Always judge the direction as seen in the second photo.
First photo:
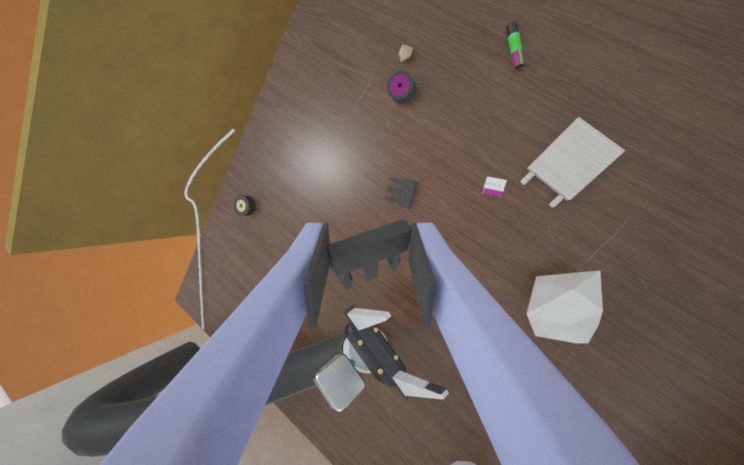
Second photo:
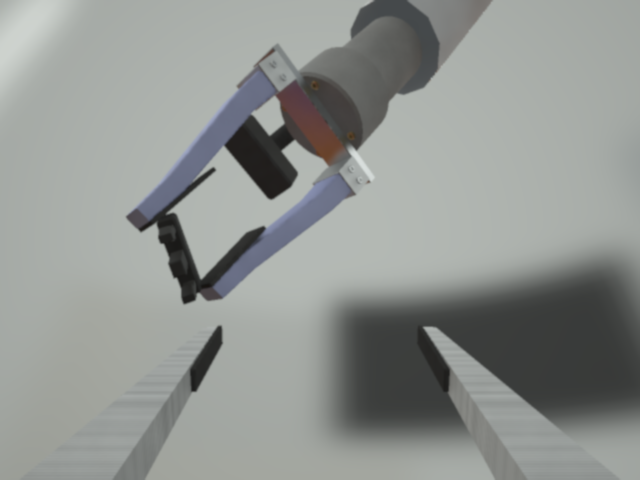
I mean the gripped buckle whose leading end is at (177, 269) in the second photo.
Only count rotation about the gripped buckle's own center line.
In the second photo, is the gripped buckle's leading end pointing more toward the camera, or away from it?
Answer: toward

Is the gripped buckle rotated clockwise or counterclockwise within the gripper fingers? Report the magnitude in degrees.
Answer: 22° clockwise

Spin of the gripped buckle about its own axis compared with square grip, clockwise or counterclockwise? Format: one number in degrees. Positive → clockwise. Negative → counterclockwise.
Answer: 22
